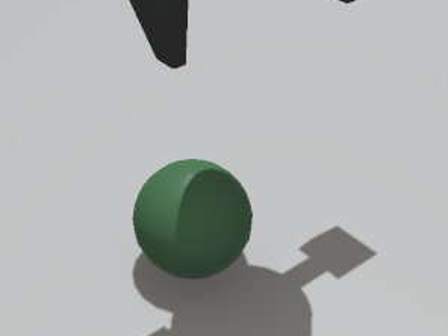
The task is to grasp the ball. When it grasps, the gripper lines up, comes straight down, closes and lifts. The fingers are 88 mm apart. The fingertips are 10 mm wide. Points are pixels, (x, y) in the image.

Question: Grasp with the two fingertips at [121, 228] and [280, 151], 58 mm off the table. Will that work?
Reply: No
